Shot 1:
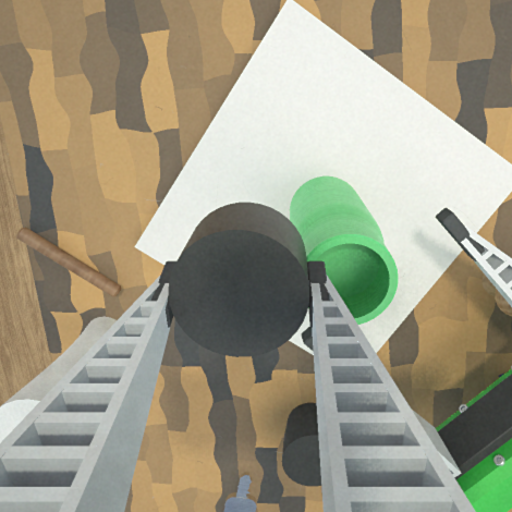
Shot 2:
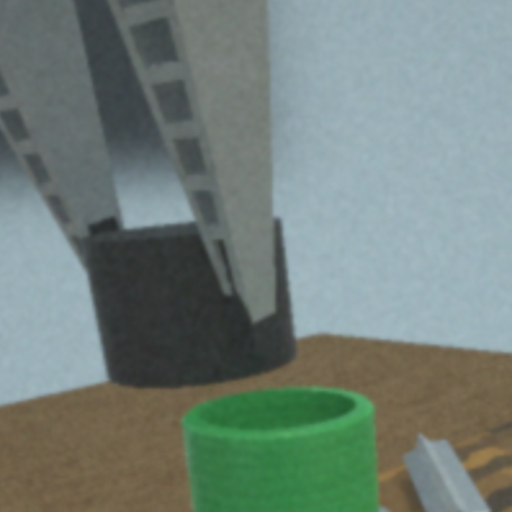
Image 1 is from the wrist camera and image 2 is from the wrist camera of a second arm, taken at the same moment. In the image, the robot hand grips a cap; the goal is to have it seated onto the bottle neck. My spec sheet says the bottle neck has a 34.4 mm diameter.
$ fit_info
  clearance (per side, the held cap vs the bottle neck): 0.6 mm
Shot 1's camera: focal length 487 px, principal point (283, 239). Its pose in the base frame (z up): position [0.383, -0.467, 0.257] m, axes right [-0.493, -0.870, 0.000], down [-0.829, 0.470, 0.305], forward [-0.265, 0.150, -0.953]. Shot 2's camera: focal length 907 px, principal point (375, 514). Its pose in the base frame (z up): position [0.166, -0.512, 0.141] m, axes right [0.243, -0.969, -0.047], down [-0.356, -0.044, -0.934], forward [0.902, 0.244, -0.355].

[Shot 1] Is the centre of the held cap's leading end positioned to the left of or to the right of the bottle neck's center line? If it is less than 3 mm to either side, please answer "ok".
left
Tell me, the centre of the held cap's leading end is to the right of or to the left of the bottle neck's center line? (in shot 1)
left
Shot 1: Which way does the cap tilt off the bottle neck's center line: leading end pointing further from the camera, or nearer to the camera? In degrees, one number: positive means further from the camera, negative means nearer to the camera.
-2
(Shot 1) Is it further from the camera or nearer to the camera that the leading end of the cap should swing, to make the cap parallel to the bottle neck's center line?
further
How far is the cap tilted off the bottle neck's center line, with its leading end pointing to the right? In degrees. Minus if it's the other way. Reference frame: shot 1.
1
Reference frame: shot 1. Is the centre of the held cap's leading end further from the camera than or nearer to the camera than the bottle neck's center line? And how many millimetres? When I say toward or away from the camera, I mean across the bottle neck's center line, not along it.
nearer, 12.3 mm
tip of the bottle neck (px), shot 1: (348, 282)
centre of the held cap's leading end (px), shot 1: (246, 259)
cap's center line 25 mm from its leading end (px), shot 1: (239, 292)
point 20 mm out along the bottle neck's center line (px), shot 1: (357, 307)
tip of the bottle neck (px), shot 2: (278, 408)
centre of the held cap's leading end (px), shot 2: (203, 364)
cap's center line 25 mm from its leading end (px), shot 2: (184, 241)
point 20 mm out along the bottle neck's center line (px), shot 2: (268, 294)
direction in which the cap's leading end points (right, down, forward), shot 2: [0.08, 0.92, 0.37]
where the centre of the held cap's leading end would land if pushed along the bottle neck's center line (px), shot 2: (205, 376)
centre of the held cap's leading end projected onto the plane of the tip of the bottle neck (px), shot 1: (247, 256)
